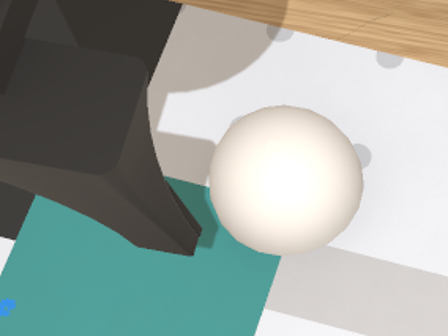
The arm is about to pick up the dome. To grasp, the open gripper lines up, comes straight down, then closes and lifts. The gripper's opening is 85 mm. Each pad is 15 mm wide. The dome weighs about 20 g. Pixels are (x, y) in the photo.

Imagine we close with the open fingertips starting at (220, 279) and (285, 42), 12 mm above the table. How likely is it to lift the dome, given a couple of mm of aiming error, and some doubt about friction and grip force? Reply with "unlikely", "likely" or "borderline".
borderline
